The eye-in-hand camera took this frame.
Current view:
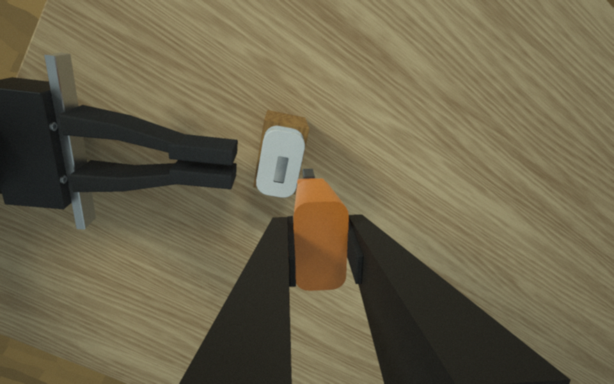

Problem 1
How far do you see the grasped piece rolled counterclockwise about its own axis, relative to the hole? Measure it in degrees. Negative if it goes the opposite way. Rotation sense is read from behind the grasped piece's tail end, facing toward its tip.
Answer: 12
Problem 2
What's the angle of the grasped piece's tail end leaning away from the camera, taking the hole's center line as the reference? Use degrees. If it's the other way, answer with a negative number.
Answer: 0
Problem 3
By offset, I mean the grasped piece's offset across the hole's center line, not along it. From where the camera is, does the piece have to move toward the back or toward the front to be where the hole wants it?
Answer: front
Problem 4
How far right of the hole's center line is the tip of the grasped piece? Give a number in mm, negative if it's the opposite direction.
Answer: 16.2
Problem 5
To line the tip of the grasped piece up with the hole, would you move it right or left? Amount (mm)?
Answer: Left, 16.2 mm
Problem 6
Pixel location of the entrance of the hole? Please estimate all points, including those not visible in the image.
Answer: [280, 169]
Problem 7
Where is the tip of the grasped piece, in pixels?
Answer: [307, 181]
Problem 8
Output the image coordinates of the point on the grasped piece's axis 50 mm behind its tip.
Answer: [314, 216]
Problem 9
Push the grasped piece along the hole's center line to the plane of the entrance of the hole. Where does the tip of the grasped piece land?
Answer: [306, 176]
